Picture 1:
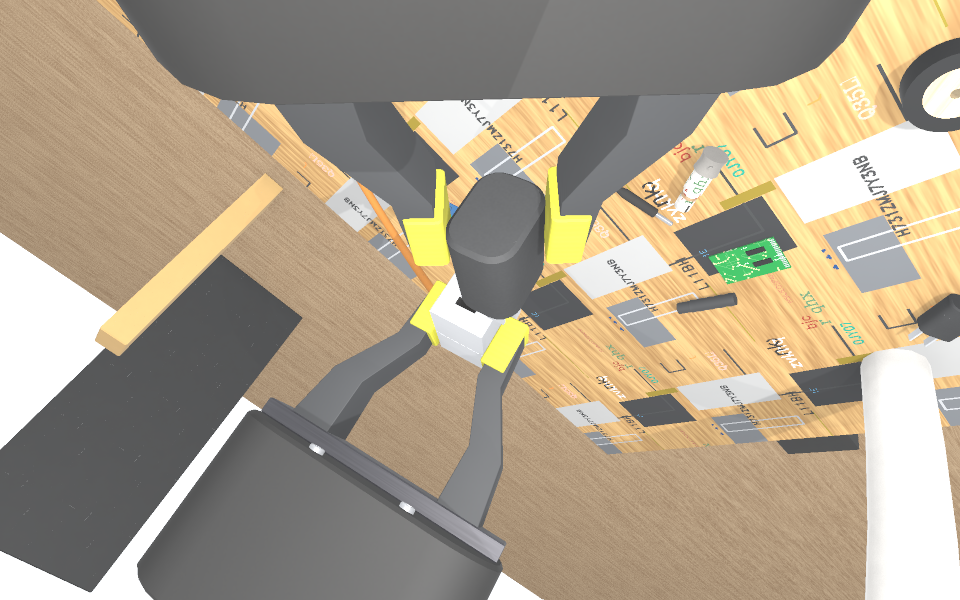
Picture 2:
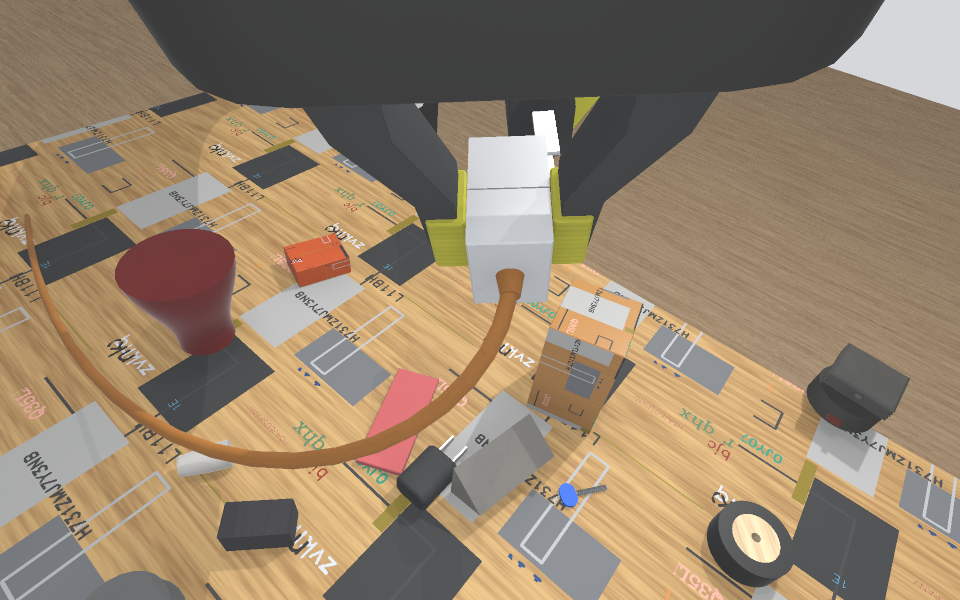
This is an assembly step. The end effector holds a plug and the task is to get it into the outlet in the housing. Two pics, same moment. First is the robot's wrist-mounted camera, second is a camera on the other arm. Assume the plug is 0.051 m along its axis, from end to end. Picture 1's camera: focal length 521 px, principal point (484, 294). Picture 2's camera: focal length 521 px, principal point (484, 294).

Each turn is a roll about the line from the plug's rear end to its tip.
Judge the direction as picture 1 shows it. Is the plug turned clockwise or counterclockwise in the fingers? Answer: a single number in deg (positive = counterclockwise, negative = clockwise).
-30
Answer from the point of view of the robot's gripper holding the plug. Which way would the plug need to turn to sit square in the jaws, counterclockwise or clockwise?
counterclockwise
